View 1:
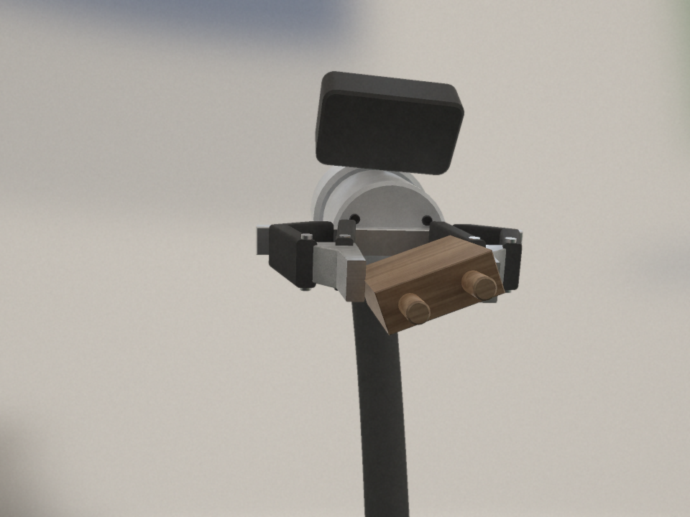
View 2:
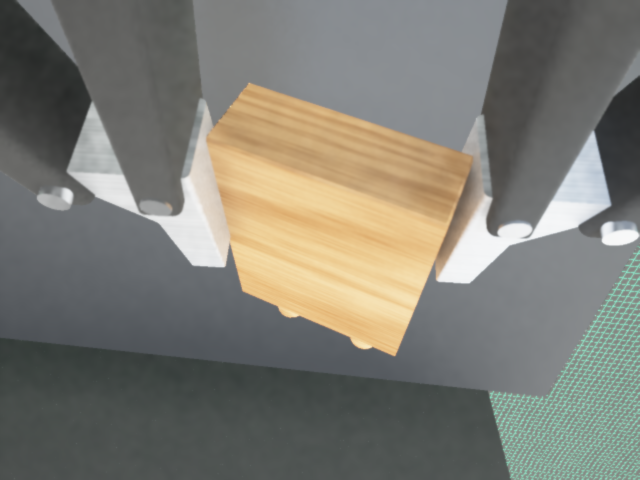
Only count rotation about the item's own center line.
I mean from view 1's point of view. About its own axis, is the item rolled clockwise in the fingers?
No
